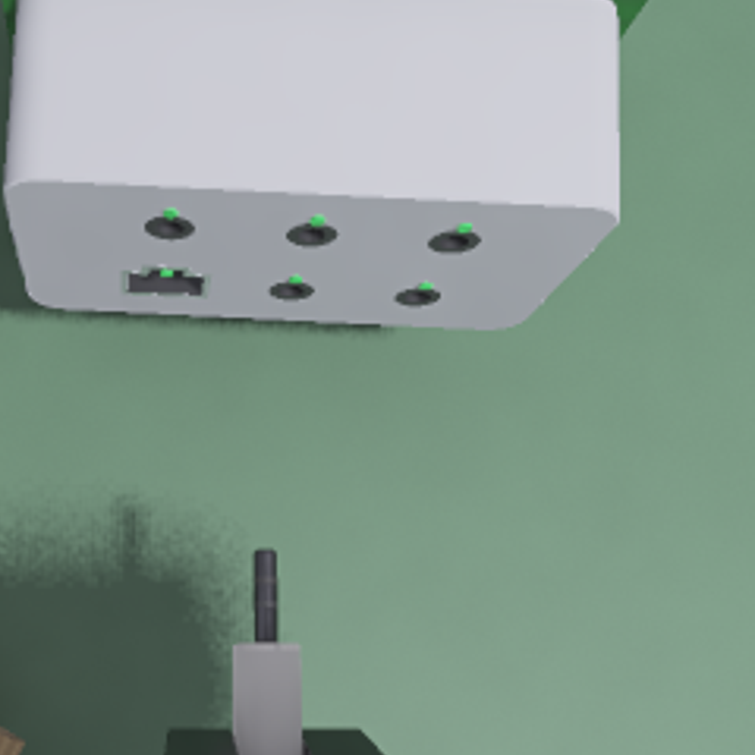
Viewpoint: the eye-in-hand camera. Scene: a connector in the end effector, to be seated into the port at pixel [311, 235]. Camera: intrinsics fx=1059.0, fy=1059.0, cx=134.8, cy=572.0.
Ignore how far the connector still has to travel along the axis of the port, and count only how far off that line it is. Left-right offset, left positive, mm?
5 mm
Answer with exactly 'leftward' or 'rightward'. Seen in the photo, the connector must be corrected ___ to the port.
rightward
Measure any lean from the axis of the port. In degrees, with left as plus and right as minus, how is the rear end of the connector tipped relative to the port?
-3°
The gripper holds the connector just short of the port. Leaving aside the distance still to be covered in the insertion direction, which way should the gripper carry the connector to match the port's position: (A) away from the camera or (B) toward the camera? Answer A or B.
B
